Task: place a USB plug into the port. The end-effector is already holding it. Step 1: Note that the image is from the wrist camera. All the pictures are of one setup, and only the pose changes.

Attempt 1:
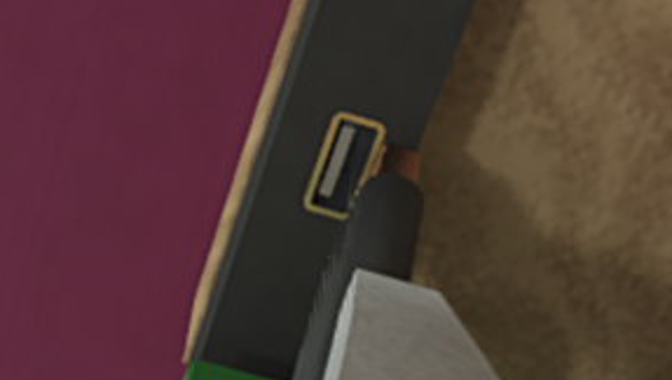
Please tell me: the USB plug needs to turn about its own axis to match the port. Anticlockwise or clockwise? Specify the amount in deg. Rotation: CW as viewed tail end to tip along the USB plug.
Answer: anticlockwise, 3°
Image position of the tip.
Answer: (384, 188)

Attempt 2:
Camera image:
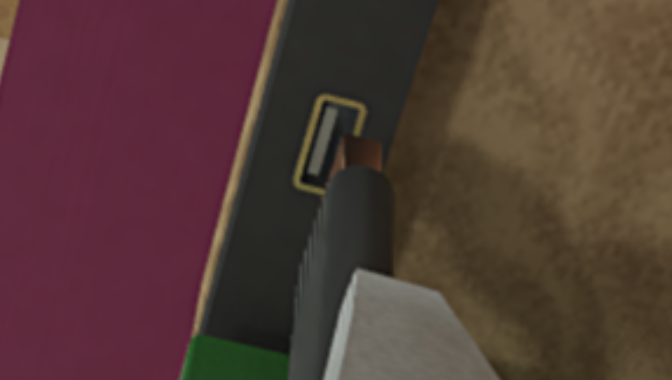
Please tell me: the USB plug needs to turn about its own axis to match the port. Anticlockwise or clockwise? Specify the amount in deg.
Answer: anticlockwise, 1°
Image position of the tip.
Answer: (348, 179)

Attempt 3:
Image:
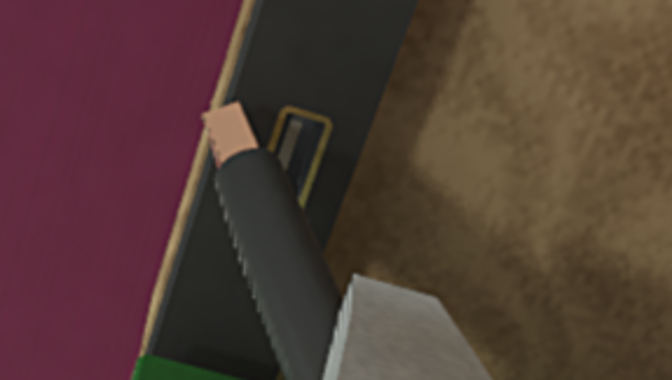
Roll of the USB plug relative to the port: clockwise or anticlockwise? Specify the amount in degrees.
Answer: anticlockwise, 30°
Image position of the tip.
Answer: (232, 147)

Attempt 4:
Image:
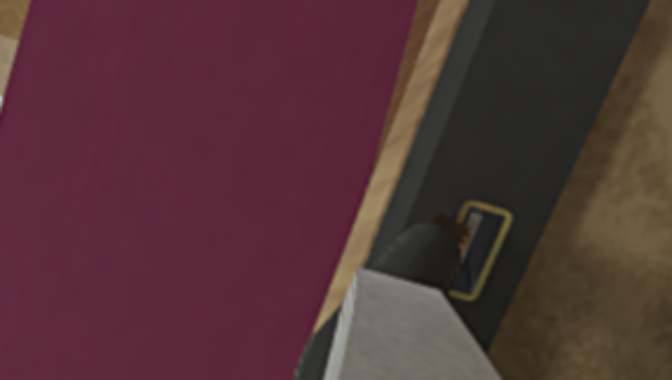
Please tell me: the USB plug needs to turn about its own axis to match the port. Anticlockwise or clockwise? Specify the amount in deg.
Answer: 0°
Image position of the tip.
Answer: (438, 263)

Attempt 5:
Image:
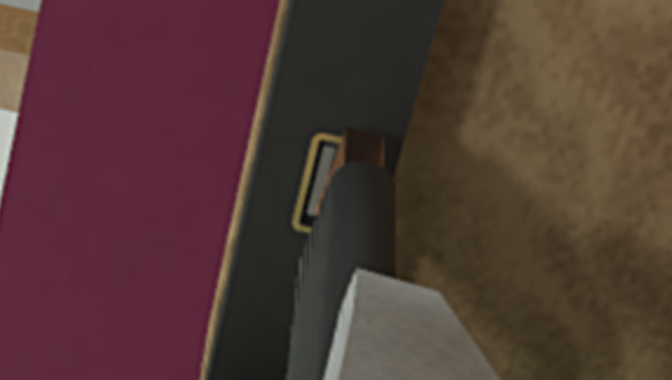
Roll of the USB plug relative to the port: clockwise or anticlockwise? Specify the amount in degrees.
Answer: clockwise, 5°
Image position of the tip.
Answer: (349, 173)

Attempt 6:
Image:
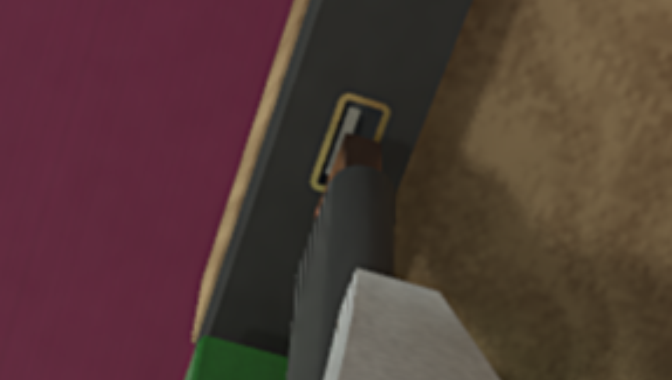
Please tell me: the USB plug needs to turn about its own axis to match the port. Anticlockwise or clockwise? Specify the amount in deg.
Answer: 0°
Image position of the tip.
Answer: (348, 179)

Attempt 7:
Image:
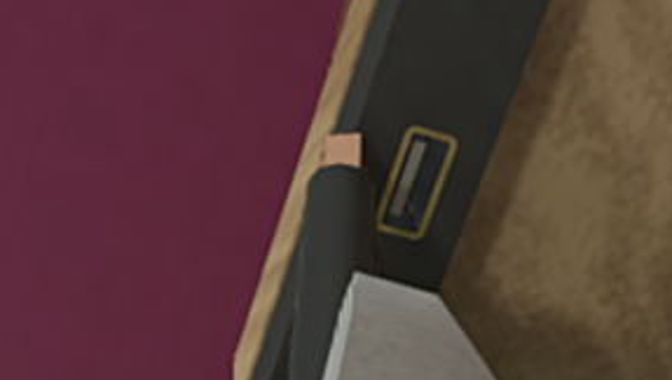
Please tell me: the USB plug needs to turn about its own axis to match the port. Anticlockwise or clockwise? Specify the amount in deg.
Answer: clockwise, 23°
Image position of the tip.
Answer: (348, 179)

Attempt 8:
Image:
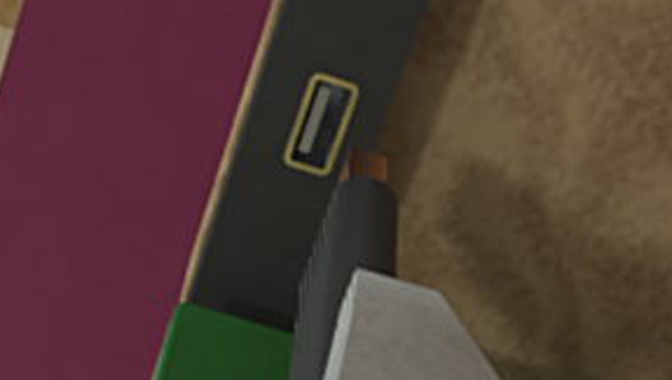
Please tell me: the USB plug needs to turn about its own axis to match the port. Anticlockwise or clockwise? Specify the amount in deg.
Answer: 0°
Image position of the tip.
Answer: (353, 195)
